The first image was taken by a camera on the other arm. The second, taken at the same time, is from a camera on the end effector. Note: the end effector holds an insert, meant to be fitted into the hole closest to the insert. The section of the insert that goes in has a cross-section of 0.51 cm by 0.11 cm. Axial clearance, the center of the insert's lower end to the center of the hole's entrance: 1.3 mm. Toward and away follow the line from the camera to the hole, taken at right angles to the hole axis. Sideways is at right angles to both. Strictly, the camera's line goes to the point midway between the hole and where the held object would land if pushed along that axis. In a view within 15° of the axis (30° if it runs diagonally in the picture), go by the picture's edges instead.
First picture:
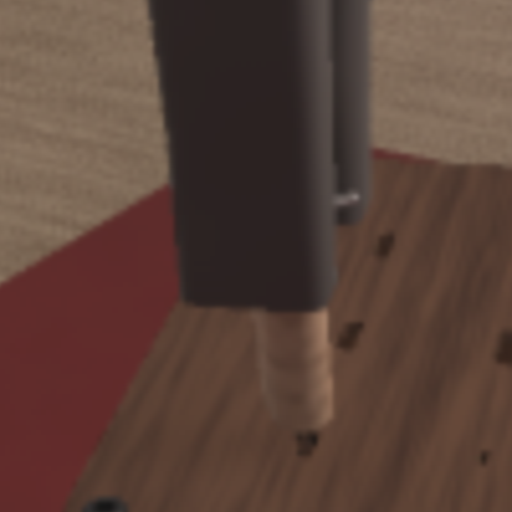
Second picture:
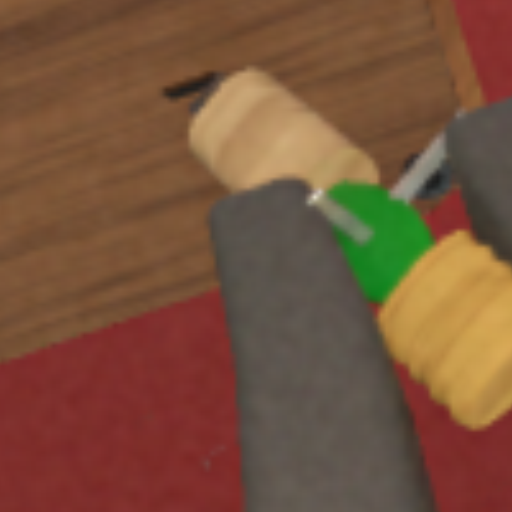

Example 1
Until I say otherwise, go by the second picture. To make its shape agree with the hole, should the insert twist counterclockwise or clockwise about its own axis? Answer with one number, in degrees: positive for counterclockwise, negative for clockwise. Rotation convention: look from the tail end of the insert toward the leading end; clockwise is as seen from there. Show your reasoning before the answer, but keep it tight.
Across its leading end, its midline runs from (191, 111) to (223, 73)
Matched to the hole, that would run from (185, 104) to (229, 81)
So it's rolled about 27° counterclockwise
Answer: -27
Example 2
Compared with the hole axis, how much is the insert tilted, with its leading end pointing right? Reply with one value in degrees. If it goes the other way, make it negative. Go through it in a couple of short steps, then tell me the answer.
Leading end at (207, 92)
30 mm back along its center line: (362, 232)
If it were straight, that would be at (283, 268)
The difference has a component of 86.7 px right
At about 12.14 px/mm, that's 86.7 / 12.14 = 7.1 mm
Its tail end leans asin(7.1 / 30) = 14° that way, so its leading end points left
Answer: -14
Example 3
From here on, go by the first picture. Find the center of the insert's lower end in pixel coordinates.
(301, 439)
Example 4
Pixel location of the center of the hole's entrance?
(308, 444)
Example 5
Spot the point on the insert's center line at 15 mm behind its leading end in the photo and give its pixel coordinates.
(292, 340)
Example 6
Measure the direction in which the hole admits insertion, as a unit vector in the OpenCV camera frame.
[0.04, 0.89, 0.45]
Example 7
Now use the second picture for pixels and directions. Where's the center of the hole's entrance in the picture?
(191, 86)
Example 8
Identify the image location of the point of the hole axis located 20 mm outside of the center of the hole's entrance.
(236, 194)
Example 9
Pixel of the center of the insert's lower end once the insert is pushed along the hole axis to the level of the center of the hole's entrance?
(204, 86)
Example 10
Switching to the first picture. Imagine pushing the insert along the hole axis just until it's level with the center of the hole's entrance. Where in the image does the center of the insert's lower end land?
(301, 449)
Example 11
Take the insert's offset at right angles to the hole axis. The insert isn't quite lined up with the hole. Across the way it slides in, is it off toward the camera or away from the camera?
toward
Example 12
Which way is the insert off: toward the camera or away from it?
Toward the camera, 1.1 mm.
